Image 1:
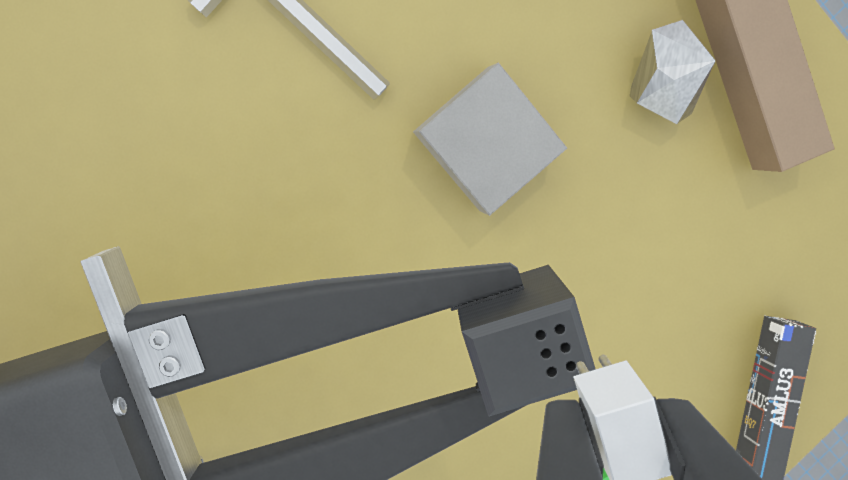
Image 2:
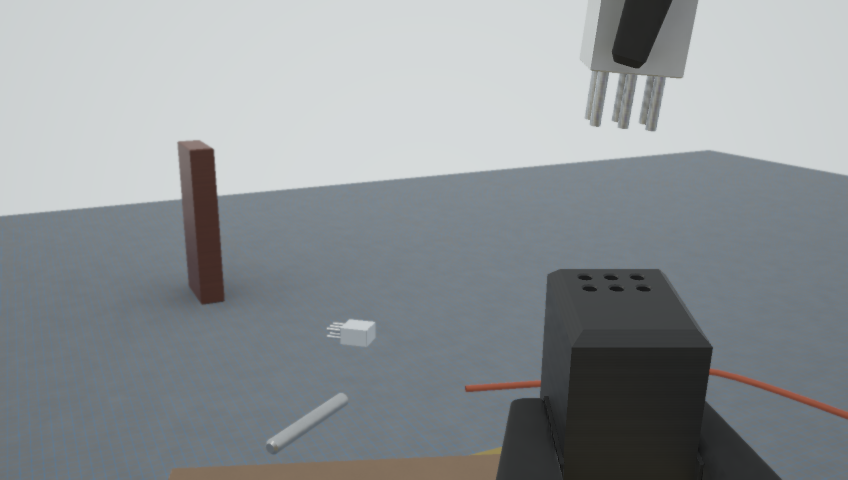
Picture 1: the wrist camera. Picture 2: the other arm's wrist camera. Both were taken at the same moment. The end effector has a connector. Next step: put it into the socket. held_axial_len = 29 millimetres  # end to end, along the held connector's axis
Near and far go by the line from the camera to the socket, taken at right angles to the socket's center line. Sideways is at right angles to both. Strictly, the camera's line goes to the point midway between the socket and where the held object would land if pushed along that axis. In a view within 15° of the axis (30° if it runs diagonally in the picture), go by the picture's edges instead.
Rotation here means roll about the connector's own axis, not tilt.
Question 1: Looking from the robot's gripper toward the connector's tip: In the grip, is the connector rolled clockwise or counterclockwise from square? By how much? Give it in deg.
16° counterclockwise

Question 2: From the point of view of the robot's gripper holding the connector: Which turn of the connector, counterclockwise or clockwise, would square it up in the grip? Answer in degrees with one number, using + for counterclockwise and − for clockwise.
-16

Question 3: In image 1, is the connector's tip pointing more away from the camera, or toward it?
away
